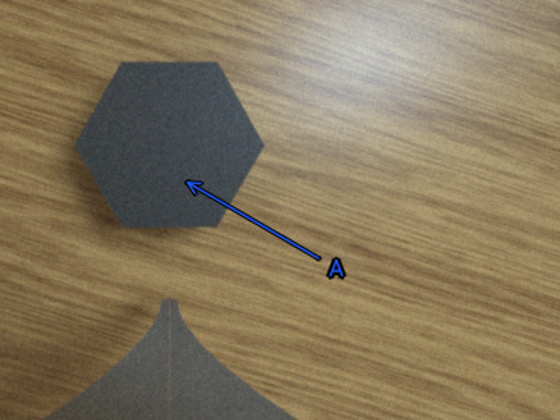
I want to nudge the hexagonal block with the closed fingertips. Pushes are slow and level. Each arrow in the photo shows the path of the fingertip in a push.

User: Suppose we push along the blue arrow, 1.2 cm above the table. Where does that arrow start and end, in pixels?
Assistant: From (319, 258) to (187, 182)

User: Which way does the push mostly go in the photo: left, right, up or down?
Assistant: left

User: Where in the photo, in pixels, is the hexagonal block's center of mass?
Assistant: (169, 146)

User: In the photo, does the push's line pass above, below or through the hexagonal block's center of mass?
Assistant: Below it

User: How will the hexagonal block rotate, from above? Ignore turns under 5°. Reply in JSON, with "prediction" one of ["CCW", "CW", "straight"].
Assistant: {"prediction": "CW"}
